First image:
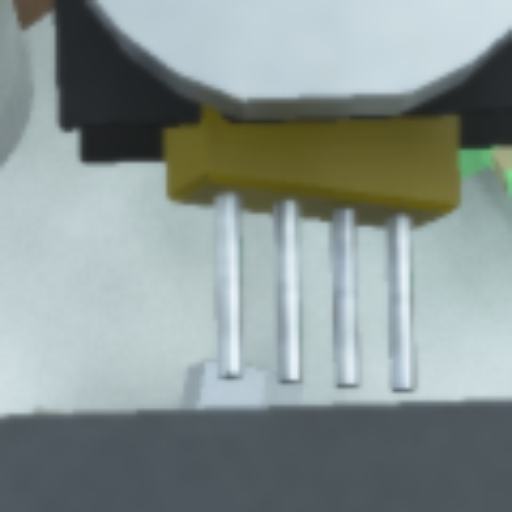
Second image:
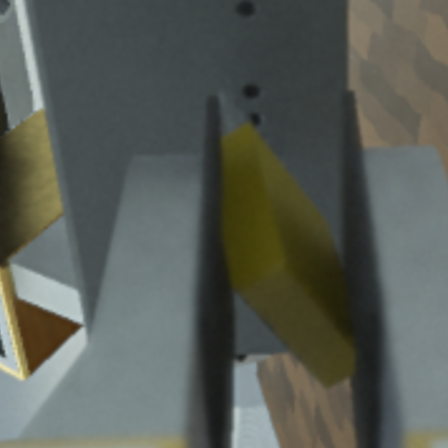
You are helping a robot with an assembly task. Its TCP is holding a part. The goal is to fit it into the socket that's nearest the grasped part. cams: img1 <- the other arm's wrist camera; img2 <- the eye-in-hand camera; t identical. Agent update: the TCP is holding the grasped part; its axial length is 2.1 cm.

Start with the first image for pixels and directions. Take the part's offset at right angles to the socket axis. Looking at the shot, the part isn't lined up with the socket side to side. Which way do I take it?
Right
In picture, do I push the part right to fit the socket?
Yes
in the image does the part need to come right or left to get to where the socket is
right
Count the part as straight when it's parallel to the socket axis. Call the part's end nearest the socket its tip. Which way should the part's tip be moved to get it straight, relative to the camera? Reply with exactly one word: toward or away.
away
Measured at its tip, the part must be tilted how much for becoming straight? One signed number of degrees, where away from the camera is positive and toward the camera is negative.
+9°
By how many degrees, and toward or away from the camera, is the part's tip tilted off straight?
9 degrees, toward the camera.
